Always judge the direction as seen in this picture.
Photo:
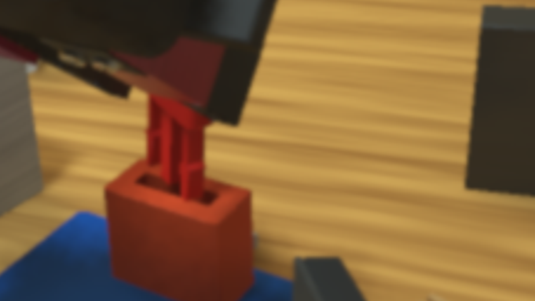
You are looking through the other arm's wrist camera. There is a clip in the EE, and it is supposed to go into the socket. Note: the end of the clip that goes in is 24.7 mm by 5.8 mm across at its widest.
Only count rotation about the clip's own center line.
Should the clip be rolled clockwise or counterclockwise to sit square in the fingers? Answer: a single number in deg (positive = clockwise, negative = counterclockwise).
-27
